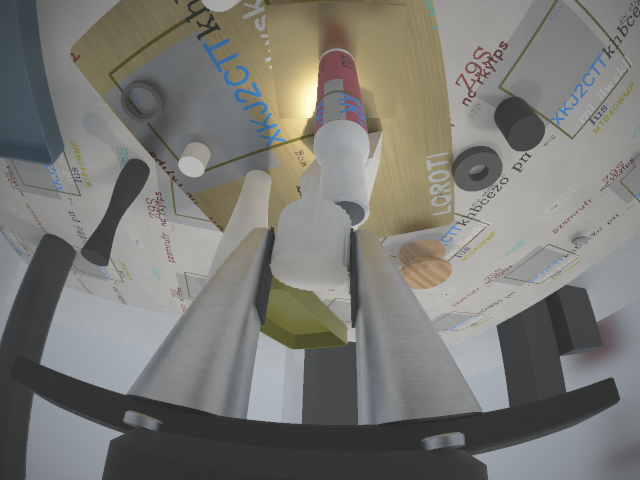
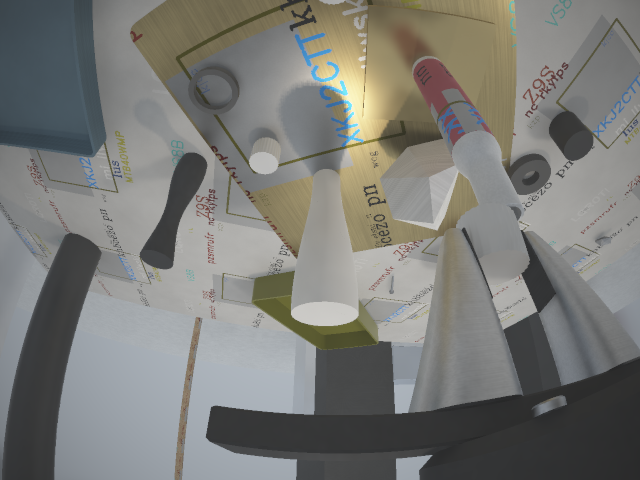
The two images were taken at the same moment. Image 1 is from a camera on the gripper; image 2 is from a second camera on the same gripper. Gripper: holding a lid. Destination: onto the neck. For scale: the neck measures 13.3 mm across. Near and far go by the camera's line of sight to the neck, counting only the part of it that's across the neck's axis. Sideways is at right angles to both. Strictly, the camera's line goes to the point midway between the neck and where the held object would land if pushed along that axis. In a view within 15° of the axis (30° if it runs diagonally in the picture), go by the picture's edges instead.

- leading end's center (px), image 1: (315, 222)
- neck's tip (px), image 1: (344, 214)
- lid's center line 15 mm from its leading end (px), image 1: (309, 271)
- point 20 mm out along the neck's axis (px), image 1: (346, 282)
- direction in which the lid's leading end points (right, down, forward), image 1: [0.09, -0.81, 0.58]
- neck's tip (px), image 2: (505, 218)
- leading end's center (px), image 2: (485, 224)
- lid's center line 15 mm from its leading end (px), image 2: (497, 268)
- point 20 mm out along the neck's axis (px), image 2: (526, 275)
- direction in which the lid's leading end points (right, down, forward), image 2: [0.09, -0.81, 0.58]
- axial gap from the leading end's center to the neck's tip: 0.2 cm
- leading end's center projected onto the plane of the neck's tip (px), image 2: (483, 219)
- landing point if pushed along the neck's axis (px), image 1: (315, 216)
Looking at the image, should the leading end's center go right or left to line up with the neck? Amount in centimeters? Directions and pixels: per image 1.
right, 0.8 cm
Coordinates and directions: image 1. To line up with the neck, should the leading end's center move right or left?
right
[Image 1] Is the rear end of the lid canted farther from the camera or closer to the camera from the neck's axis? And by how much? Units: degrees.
0°
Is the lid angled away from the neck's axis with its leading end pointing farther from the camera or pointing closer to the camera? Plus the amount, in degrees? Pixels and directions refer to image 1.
0°
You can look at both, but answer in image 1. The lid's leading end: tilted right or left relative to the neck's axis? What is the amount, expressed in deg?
right, 4°
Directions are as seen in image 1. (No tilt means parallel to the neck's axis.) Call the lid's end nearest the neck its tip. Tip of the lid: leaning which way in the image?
Right
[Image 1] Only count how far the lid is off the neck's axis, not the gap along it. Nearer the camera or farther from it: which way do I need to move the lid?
Nearer the camera.
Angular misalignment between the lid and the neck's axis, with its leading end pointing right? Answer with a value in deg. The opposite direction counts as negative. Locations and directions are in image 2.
+3
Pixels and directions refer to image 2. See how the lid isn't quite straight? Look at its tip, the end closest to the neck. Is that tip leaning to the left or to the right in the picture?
Right
